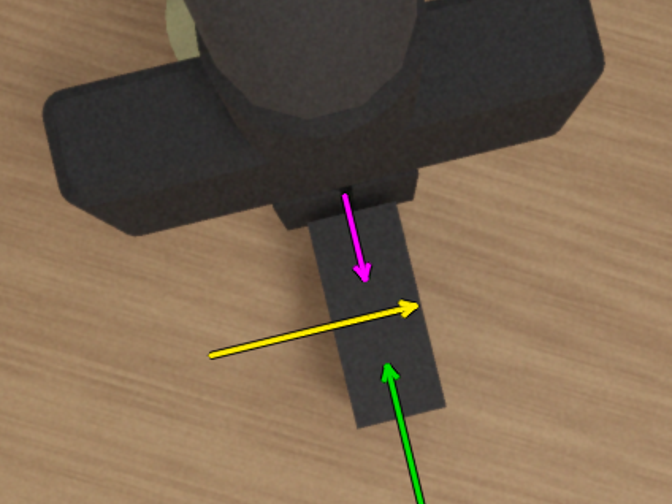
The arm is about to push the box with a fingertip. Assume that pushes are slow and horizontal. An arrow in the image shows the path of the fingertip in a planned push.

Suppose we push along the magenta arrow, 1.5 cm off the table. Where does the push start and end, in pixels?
From (344, 195) to (365, 278)

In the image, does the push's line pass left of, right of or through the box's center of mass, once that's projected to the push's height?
Through it

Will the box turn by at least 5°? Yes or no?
No
